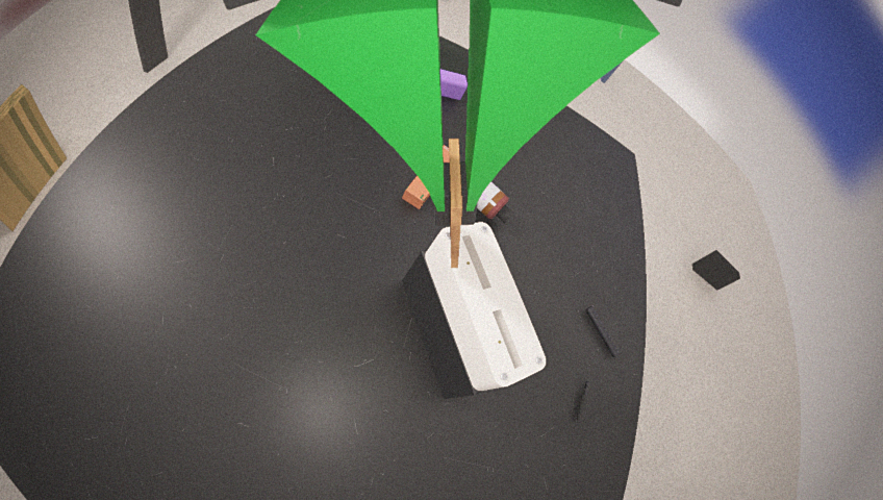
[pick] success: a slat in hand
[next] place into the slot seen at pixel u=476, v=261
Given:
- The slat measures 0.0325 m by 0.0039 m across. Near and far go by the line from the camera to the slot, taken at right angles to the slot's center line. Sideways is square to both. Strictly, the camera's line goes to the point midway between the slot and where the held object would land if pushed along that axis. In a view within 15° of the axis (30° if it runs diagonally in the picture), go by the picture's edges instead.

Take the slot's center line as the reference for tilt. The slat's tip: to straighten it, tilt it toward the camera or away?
Toward, by 18°.
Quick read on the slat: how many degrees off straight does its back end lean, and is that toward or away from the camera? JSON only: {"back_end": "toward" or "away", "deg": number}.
{"back_end": "toward", "deg": 18}
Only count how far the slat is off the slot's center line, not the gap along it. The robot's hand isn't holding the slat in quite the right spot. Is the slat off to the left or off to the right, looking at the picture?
It's off to the left.
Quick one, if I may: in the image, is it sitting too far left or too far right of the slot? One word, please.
left
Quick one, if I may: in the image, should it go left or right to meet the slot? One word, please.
right
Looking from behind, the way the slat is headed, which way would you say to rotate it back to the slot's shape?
Counterclockwise.
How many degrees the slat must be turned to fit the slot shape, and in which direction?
19° counterclockwise
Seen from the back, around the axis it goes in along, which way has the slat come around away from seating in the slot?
Clockwise
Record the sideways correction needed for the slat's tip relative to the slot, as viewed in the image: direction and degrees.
Left, 13°
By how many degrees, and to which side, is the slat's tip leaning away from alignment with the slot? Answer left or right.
13 degrees, right
